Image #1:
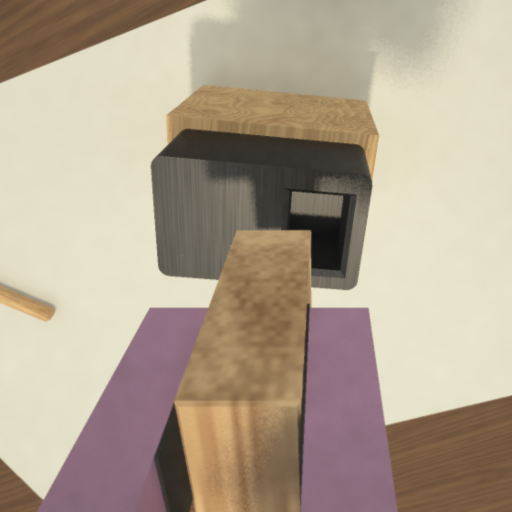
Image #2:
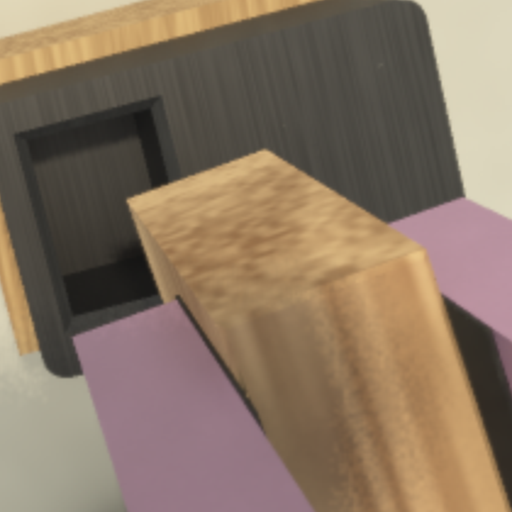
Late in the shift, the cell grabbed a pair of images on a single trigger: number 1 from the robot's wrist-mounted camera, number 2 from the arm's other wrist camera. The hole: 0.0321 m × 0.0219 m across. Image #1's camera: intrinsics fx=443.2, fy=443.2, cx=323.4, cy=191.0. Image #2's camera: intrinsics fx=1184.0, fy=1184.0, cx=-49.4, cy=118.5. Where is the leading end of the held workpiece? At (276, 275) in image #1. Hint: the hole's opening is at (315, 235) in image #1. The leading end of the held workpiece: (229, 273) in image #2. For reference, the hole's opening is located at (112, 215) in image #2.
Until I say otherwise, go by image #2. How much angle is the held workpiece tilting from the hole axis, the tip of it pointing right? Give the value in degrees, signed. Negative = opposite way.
0
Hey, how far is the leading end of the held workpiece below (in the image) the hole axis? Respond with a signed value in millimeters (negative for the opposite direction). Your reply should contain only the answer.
1
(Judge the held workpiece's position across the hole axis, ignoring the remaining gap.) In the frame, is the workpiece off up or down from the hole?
down
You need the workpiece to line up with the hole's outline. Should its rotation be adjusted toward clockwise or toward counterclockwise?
It should be adjusted toward clockwise.
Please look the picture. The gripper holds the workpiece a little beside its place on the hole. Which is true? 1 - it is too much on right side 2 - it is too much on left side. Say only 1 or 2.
1
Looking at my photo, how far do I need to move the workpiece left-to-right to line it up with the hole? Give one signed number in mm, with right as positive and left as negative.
-12 mm
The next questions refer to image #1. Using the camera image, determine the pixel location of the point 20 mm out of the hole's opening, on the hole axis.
(314, 266)
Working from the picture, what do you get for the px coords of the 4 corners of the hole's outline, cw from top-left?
(289, 193), (350, 199), (340, 273), (283, 269)
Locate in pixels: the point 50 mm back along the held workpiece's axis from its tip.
(250, 425)
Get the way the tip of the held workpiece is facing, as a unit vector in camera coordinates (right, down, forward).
[0.00, -0.41, 0.91]
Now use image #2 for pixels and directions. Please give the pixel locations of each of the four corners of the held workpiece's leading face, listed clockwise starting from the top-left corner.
(131, 201), (261, 154), (326, 344), (198, 389)
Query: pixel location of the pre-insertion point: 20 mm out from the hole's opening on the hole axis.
(130, 242)
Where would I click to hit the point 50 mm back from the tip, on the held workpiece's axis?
(344, 404)
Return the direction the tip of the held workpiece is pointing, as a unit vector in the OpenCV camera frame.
[0.00, -0.14, 0.99]
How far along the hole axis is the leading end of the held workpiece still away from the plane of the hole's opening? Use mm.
33 mm
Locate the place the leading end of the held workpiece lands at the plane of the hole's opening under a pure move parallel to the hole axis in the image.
(185, 224)
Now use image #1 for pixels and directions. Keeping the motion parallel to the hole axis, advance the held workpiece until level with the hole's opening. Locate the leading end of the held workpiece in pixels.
(285, 221)
